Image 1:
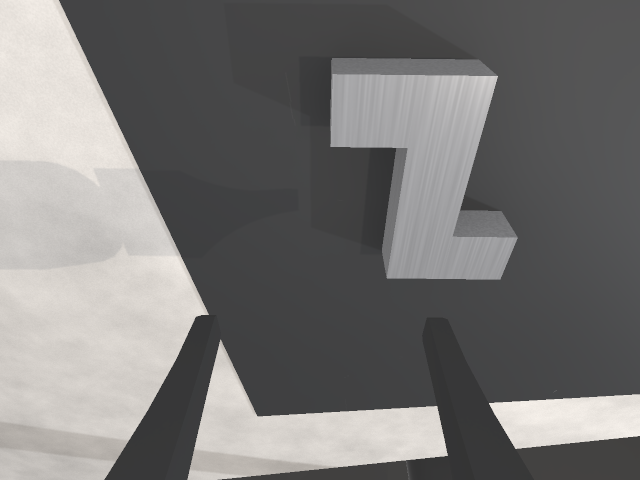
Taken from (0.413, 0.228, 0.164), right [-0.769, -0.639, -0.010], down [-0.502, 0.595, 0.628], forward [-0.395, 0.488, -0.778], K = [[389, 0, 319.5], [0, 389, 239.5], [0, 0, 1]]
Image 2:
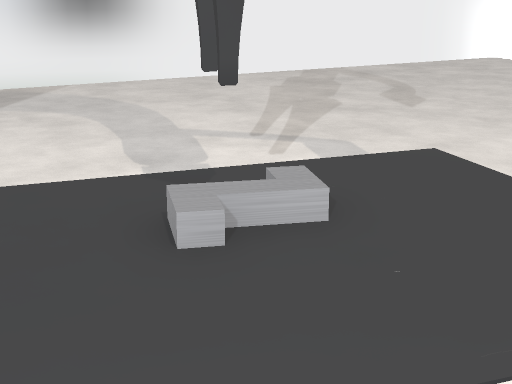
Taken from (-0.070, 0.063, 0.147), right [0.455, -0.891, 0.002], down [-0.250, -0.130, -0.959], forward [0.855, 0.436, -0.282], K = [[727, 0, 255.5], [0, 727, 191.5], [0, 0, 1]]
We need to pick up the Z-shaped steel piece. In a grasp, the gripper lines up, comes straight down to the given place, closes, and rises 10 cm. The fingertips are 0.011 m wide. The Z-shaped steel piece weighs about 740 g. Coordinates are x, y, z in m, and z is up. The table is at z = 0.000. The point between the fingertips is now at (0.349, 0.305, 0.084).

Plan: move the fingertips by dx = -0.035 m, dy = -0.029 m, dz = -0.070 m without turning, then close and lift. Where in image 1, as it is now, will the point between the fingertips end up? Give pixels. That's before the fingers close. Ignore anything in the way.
(420, 204)

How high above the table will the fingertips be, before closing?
0.014 m

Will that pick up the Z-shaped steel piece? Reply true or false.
true

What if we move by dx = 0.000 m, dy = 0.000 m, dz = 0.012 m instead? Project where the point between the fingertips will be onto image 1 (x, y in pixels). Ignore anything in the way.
(321, 357)

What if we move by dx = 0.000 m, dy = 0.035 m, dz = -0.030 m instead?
(269, 308)

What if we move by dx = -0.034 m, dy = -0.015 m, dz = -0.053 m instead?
(404, 245)

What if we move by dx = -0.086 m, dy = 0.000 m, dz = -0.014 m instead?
(472, 381)
